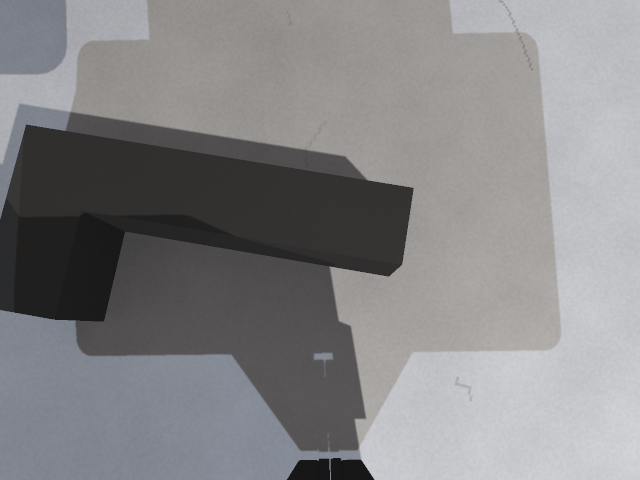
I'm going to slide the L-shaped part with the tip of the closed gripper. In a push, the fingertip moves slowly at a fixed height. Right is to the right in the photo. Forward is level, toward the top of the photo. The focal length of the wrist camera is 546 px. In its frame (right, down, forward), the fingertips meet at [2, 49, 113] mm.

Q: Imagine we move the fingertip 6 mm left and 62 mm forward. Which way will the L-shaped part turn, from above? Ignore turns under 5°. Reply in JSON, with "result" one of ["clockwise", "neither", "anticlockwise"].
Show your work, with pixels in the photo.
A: The push goes from [330, 473] to [304, 183].
In the photo, it goes mostly up.
The center of mass is at [186, 218]. Projected to the push's height, it's at [189, 221].
The push's line passes right of the center of mass.
Pushing up, right of the center of mass, turns it counterclockwise.
Answer: {"result": "anticlockwise"}
